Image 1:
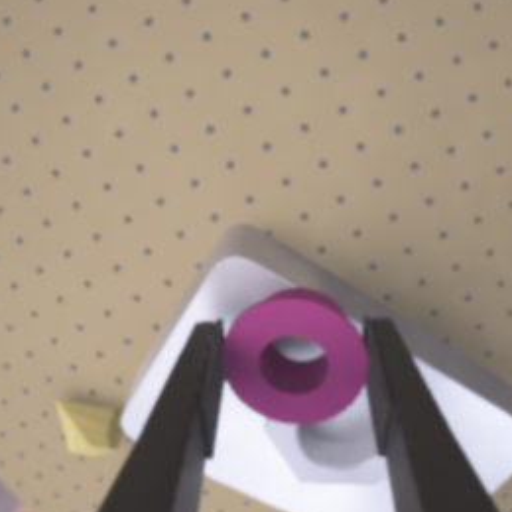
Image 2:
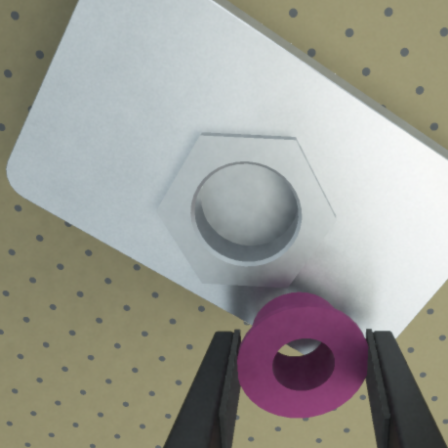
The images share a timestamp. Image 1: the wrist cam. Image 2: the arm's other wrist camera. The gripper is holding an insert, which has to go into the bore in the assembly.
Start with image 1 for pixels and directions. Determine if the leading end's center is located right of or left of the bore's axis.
left
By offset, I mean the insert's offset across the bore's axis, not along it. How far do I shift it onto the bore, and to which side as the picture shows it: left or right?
10.7 mm to the right
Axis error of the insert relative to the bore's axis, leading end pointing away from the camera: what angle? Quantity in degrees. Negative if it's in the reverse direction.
1
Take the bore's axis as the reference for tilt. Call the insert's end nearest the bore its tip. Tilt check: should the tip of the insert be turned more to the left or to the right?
left
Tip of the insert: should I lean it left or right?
Left.
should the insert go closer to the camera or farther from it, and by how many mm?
farther from the camera, 39.3 mm
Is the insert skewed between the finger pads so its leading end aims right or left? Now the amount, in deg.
7° right
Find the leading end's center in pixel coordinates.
(300, 333)
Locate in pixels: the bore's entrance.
(345, 433)
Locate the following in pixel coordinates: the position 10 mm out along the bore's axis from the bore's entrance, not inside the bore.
(347, 453)
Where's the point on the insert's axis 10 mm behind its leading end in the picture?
(296, 351)
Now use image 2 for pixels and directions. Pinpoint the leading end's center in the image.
(296, 332)
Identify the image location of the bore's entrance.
(246, 215)
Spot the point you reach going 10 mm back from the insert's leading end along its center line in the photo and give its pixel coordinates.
(300, 350)
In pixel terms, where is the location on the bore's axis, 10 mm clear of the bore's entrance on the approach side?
(243, 228)
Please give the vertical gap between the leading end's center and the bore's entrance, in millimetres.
1.9
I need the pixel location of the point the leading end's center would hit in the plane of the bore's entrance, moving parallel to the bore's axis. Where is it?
(296, 328)
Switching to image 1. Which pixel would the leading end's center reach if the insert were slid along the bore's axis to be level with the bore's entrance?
(300, 329)
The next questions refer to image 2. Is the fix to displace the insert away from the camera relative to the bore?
No
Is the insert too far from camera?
Yes
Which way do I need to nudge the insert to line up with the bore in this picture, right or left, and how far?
Left, 18.4 mm
